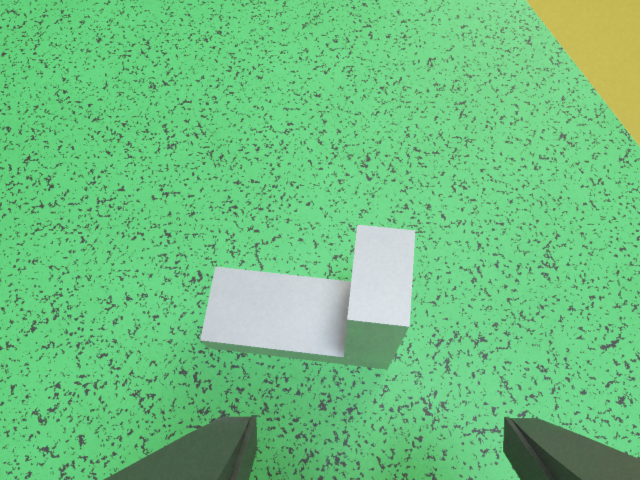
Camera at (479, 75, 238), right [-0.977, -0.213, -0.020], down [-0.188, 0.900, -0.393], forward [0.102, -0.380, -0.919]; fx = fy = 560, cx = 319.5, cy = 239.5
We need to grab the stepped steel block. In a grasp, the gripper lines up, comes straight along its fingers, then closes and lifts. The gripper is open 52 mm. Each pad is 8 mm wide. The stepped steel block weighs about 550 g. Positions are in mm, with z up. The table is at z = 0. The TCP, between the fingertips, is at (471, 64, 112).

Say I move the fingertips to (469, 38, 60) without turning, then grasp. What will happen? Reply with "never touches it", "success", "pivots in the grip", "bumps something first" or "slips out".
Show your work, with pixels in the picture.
Open fingertips: (302, 360) and (467, 361)
Their height above the table: 60 mm
Way in: clear.
Between the pads: nothing. They close 5 mm to the side of it.
Answer: never touches it

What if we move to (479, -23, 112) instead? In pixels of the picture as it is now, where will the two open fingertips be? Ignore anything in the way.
(309, 97) and (501, 96)

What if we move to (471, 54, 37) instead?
(291, 418) and (444, 419)

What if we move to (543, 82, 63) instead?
(24, 451) and (199, 452)

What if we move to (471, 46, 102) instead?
(280, 360) and (497, 361)

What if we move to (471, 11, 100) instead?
(313, 230) and (508, 230)

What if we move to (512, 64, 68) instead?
(141, 412) and (318, 413)

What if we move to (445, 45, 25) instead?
(366, 413) and (510, 414)
